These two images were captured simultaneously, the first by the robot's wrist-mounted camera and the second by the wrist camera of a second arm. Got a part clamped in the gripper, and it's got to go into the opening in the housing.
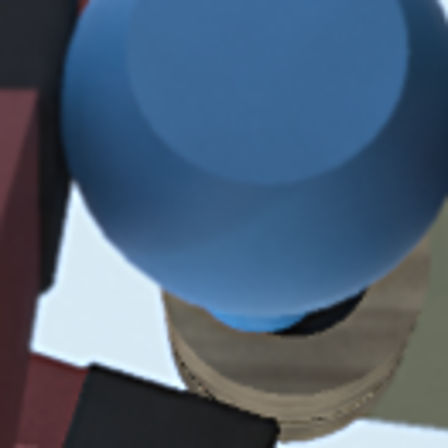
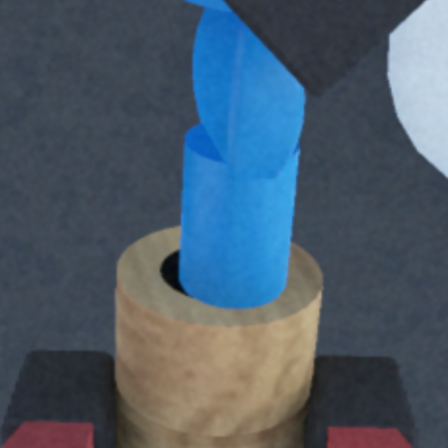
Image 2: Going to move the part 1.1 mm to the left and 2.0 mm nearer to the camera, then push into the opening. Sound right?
Not yet. That move goes the wrong way. Move the part 1.1 mm to the left and 2.0 mm further from the camera. Then guide it straight in.
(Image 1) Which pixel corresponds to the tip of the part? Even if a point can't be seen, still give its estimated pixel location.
(259,263)
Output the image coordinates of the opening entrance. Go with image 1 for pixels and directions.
(293,257)
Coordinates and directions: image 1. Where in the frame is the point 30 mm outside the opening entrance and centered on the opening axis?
(306,134)
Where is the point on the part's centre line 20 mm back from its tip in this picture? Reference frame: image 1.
(262,188)
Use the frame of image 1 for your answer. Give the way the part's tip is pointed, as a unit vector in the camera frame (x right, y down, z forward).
[-0.05, 0.35, 0.94]
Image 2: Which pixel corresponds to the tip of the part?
(232,282)
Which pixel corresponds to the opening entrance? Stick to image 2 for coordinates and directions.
(220,271)
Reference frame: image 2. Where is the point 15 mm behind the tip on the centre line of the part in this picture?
(243,122)
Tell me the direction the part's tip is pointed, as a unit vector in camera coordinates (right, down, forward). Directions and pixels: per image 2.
[-0.06, 0.84, 0.54]
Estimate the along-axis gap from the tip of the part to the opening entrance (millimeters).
0.1
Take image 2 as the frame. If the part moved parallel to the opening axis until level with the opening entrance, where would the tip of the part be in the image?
(232,283)
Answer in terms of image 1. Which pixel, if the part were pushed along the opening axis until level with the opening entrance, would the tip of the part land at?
(259,264)
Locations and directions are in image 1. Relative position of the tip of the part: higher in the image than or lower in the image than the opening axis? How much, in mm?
0.5 mm lower
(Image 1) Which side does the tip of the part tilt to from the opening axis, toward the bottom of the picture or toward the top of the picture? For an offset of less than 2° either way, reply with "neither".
neither
